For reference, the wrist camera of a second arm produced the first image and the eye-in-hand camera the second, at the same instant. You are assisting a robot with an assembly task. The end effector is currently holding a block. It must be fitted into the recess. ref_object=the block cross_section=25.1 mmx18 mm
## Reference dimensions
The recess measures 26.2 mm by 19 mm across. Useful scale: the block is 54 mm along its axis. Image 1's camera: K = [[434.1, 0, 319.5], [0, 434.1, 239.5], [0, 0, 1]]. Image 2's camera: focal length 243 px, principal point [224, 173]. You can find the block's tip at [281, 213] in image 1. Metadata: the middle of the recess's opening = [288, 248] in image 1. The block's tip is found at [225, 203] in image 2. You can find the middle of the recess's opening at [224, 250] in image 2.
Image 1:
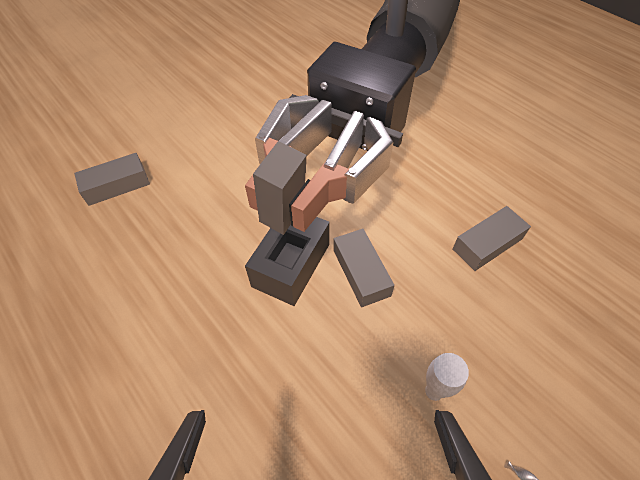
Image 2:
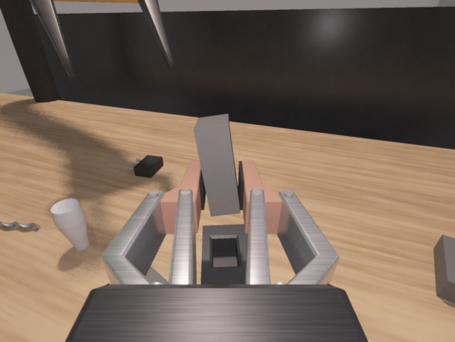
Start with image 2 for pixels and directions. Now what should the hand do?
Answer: Tilt the block's top 8° right and 6° closer to the camera, pivoting on its tip. Turn it 3° counterclockwise, as seen from its top. Shift the block 1.1 mm closer to the camera. Then guide it straight in.
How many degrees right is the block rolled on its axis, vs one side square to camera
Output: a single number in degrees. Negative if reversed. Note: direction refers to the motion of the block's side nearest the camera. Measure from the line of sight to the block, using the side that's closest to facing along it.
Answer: -5
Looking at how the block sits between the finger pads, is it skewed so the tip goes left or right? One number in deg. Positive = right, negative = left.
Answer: 8
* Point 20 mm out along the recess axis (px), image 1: [285, 232]
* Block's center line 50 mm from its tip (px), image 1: [280, 168]
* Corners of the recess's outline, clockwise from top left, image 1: [285, 230], [307, 239], [291, 267], [267, 257]
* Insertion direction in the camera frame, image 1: [0.01, 0.56, 0.83]
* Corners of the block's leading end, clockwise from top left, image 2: [212, 195], [238, 192], [240, 213], [210, 216]
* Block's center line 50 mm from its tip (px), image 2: [213, 128]
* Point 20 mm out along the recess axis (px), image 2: [224, 229]
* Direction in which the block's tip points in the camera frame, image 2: [0.14, 0.89, 0.43]
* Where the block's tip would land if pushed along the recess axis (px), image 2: [225, 248]
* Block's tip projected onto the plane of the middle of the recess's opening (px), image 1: [286, 249]
